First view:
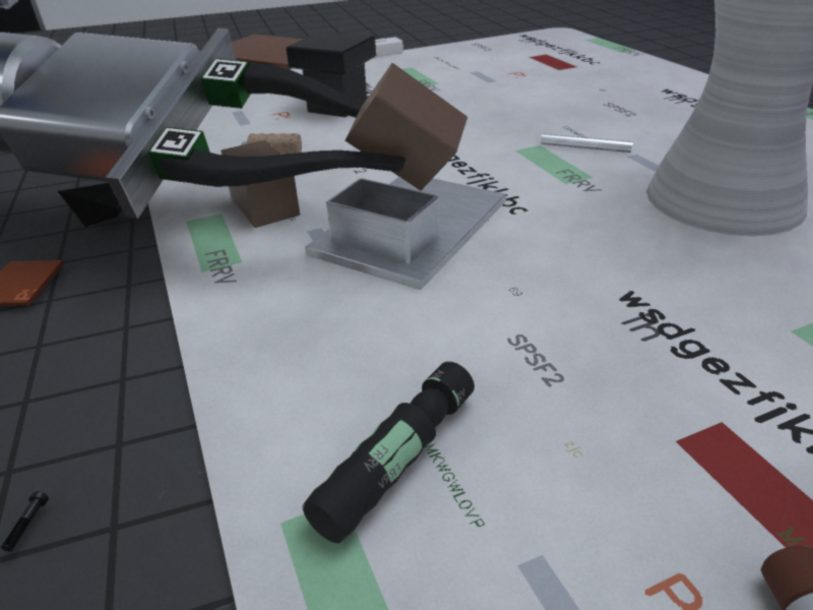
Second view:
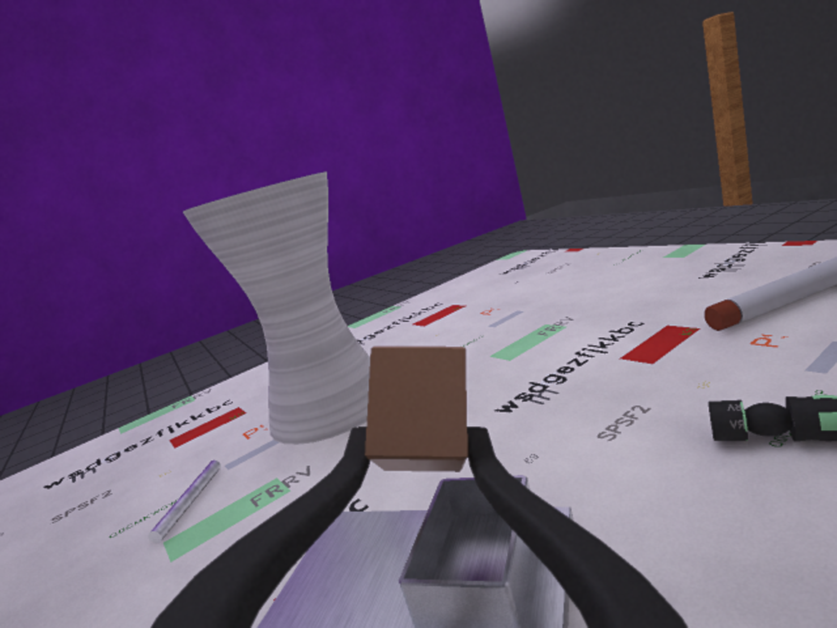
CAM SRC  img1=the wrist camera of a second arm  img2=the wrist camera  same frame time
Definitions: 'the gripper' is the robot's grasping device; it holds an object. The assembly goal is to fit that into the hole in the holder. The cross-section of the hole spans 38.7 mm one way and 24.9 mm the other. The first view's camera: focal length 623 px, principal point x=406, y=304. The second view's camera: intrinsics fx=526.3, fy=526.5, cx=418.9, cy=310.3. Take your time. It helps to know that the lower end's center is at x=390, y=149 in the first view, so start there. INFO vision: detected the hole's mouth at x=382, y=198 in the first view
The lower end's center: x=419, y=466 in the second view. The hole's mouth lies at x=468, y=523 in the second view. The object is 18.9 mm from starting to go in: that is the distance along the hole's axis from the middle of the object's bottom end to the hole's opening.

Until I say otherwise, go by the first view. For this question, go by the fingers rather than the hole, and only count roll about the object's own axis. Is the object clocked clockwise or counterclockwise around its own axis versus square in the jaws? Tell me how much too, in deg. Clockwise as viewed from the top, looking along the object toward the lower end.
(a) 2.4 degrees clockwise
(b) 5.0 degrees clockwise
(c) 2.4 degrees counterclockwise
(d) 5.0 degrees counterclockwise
a
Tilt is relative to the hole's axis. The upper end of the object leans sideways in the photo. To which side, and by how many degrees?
Right, 31.1°
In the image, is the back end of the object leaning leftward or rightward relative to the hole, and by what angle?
Rightward, 31.1°
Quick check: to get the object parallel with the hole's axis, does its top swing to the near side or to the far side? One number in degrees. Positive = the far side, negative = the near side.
26.1
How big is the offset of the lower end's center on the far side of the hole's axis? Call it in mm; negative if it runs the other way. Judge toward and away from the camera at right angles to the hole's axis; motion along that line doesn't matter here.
8
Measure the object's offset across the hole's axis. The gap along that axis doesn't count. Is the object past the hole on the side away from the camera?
Yes
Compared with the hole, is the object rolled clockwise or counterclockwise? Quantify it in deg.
Counterclockwise, 20.2 degrees
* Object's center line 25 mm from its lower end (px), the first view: x=421, y=110
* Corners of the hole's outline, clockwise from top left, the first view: x=329, y=201, x=361, y=179, x=435, y=196, x=406, y=220
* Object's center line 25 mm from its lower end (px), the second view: x=420, y=374
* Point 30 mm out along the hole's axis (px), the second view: x=440, y=426
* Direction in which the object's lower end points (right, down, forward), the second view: [-0.02, 0.93, -0.36]
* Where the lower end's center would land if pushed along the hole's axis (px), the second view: x=437, y=524
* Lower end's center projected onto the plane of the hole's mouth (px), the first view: x=392, y=190
